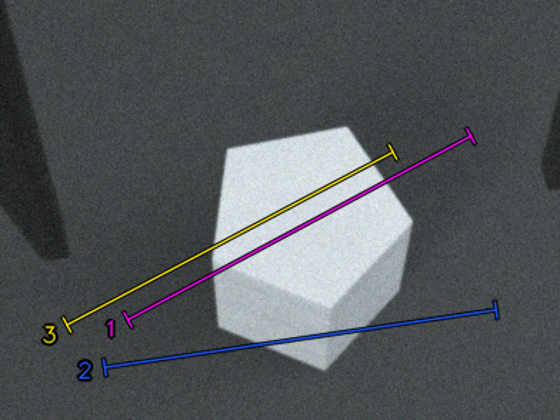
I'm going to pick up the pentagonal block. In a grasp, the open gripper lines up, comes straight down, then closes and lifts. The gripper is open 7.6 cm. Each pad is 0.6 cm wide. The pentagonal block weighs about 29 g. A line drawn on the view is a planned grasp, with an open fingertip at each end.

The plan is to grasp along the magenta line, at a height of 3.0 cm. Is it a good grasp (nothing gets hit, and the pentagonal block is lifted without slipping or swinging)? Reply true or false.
true
